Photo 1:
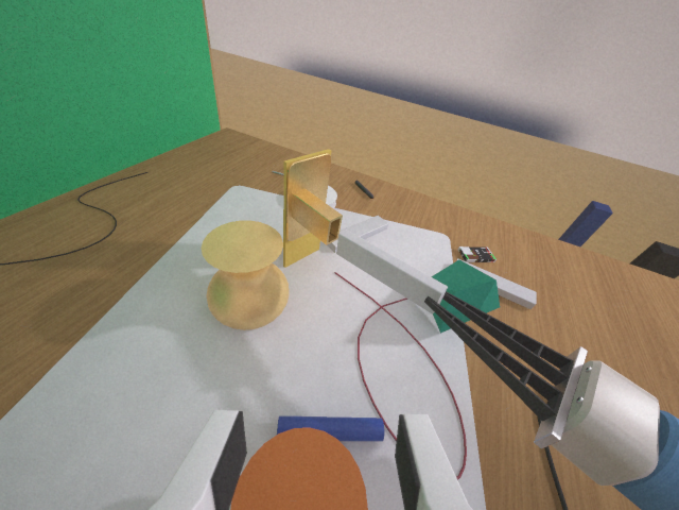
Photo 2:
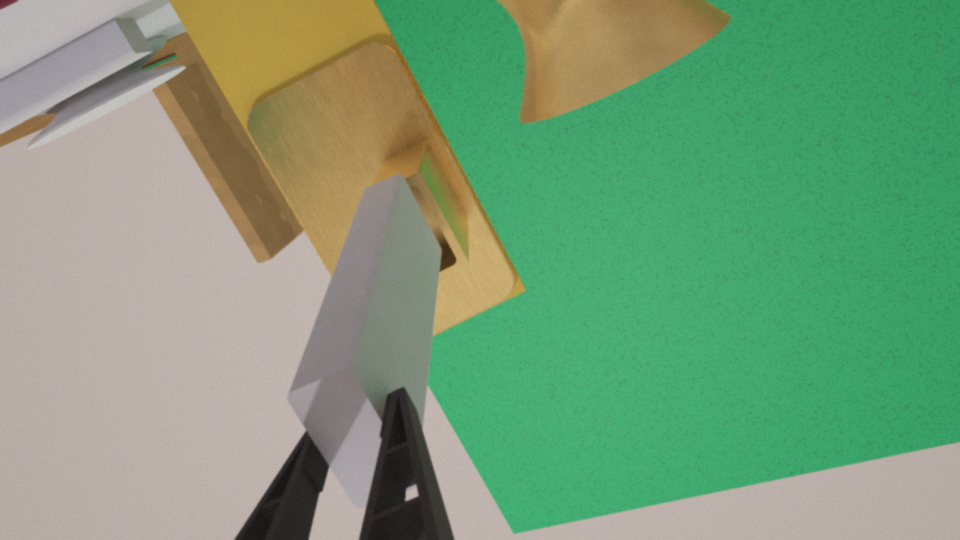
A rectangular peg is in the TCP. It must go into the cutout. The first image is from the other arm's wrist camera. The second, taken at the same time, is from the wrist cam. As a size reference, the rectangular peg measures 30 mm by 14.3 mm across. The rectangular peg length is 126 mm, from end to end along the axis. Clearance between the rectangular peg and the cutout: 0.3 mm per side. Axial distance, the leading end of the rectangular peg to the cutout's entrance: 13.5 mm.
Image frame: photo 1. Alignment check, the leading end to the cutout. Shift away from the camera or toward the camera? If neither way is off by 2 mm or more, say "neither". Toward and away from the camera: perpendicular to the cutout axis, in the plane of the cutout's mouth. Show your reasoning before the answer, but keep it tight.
Photo 1: leading end at (341, 242), cutout at (334, 230)
Photo 2: leading end at (402, 222), cutout at (417, 233)
Let g be the gap along the axis, d the offset away from photo 1's camera, and s the offset downward in photo 1
s ≈ 5.6 mm
In photo 1 it looks 14.8 mm out along the axis: 0.86 g + 0.51 d = 14.8
In photo 2 it looks -5.3 mm across the axis (right is positive): -0.99 d + 0.15 s = -5.3
Solving: g = 13.5 mm, d = 6.2 mm
=> Toward
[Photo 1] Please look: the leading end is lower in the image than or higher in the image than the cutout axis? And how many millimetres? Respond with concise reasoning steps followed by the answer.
Leading end at (341, 242), cutout at (334, 230)
Gap along the axis ≈ 13.5 mm
Pushed straight in, it lands at (333, 235)
Its miss has a component of 4.7 px down in the image
Scale that way ≈ 0.85 px/mm
Offset = 4.7 / 0.85 = 5.5 mm
=> Lower, 5.5 mm
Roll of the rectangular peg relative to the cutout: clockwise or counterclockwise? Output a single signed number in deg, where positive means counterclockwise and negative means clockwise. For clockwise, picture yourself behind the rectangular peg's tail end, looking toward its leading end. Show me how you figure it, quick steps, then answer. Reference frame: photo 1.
Across its leading end, its midline runs from (340, 252) to (342, 231)
Matched to the cutout, that would run from (340, 251) to (342, 231)
So it's rolled about 2° clockwise
=> -2
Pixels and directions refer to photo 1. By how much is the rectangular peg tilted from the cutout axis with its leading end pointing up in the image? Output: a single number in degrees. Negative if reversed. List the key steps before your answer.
Leading end at (341, 242)
50 mm back along its center line: (376, 262)
If it were straight, that would be at (373, 266)
The difference has a component of 4.9 px up in the image
At about 0.92 px/mm, that's 4.9 / 0.92 = 5.3 mm
Its tail end leans asin(5.3 / 50) = 6° that way, so its leading end points down in the image
=> -6
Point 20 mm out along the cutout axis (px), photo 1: (346, 239)
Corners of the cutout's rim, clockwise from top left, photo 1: (331, 222), (340, 217), (337, 238), (328, 242)
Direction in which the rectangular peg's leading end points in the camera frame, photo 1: [-0.75, -0.47, 0.47]
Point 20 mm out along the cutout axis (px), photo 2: (414, 249)
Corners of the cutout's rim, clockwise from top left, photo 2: (376, 203), (415, 183), (458, 262), (419, 282)
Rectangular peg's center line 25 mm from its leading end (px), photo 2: (396, 251)
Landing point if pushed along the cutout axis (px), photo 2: (405, 212)
